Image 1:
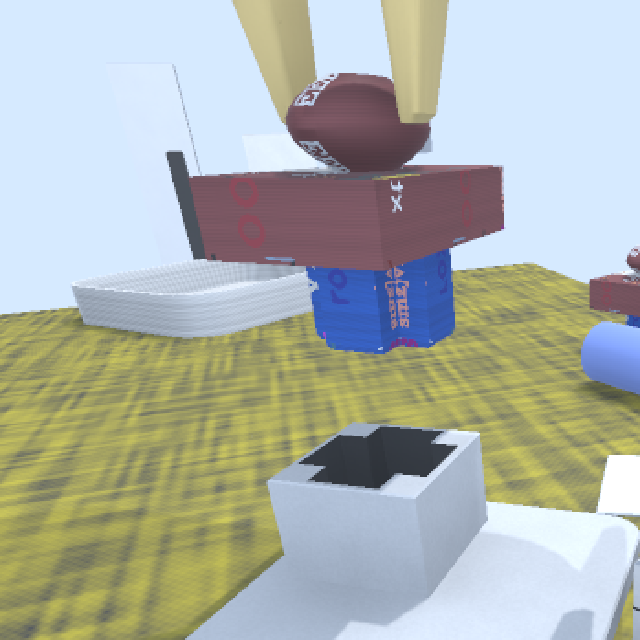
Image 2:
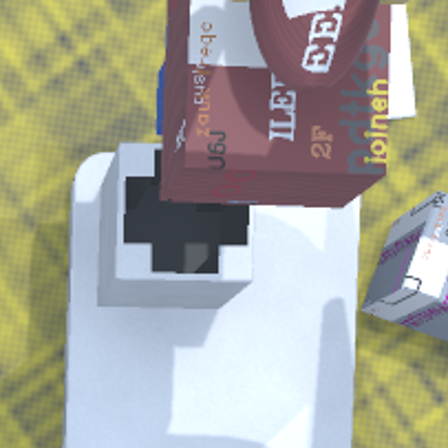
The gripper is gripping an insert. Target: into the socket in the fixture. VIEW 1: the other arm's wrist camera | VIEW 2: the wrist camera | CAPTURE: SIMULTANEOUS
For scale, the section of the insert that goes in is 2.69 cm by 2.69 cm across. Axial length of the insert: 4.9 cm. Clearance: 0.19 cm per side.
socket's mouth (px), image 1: (379, 454)
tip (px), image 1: (387, 336)
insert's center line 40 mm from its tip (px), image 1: (364, 129)
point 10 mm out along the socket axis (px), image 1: (372, 411)
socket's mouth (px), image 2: (186, 211)
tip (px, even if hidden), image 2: (216, 109)
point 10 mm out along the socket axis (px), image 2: (200, 193)
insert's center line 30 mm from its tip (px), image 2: (283, 14)
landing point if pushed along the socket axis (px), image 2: (183, 161)
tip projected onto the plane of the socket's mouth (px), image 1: (401, 432)
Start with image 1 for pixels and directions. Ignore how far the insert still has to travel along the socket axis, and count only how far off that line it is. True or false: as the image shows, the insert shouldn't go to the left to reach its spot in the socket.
False
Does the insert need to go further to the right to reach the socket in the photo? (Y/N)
N
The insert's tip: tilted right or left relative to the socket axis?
left
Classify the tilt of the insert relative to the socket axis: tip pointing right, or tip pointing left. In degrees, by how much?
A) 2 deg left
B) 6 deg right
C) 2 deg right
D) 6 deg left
A
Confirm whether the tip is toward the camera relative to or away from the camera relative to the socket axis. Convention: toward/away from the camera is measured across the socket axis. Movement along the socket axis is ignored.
away
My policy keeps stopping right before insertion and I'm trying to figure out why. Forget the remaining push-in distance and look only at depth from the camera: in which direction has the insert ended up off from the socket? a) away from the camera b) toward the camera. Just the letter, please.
a
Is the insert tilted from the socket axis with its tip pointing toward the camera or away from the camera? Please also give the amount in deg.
away, 1 deg
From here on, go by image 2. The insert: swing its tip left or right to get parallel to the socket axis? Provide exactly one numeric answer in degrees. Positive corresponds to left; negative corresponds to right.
-2
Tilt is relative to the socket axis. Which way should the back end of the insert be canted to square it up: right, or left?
It should be canted left.
